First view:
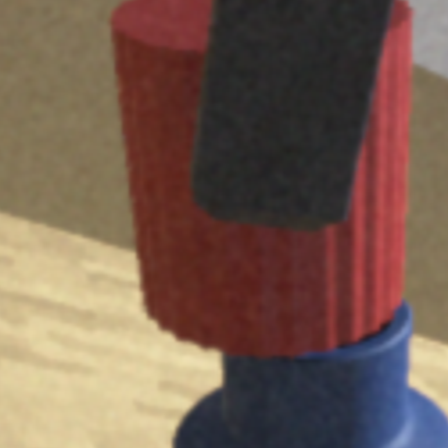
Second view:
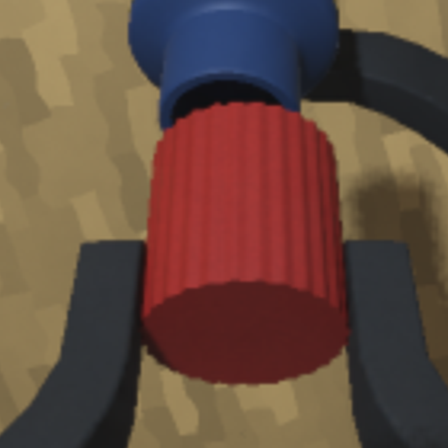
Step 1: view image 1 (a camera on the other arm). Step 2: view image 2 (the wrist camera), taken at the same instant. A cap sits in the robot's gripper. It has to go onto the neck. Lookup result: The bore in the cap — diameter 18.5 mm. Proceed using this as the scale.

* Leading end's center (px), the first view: [272, 289]
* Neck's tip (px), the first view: [315, 311]
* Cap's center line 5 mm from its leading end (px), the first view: [270, 238]
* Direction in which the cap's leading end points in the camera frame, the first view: [0.01, 0.83, 0.56]
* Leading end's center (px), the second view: [244, 163]
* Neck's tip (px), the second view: [228, 121]
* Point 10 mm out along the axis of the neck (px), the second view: [225, 183]
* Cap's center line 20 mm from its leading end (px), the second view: [244, 301]
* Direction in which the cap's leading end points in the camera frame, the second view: [-0.01, -0.74, 0.67]
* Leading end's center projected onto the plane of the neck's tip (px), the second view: [245, 142]
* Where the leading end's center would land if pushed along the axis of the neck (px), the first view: [273, 324]
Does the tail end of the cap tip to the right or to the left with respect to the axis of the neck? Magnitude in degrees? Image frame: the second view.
Right, 2°
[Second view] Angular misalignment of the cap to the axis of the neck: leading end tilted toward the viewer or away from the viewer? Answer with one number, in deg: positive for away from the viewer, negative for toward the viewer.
-1
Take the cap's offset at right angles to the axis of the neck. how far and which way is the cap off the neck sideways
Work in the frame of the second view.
2.3 mm right
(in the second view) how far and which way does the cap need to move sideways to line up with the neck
2.3 mm left
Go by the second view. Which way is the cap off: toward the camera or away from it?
Away from the camera, 4.0 mm.
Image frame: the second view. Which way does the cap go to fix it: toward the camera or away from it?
Toward the camera, 4.0 mm.
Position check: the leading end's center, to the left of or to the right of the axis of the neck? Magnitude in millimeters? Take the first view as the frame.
Left, 3.9 mm
